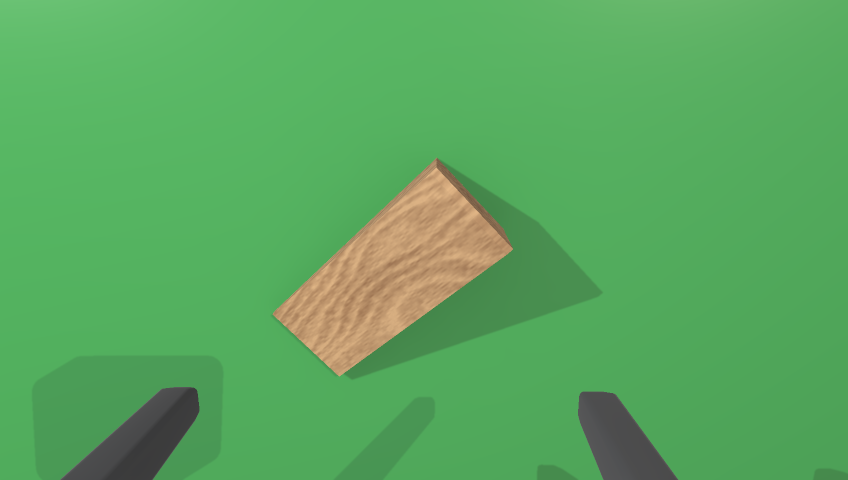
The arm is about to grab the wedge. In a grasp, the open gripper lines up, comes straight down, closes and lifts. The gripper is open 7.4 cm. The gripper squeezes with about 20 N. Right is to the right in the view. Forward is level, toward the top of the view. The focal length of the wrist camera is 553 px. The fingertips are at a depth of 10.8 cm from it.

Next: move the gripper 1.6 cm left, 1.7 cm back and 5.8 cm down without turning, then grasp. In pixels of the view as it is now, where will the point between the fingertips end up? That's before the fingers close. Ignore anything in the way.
(353, 350)

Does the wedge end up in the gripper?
No.

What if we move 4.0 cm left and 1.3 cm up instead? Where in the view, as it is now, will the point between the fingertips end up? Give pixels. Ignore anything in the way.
(149, 439)

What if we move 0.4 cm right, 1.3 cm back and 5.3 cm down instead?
(417, 346)
